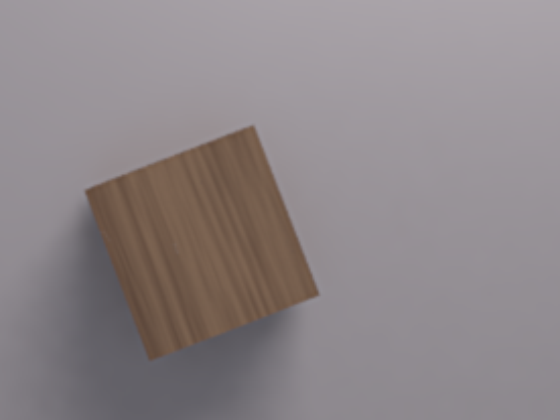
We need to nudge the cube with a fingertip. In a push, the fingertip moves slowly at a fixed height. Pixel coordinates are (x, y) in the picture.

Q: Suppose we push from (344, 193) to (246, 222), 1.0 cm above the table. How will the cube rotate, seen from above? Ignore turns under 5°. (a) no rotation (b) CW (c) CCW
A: a
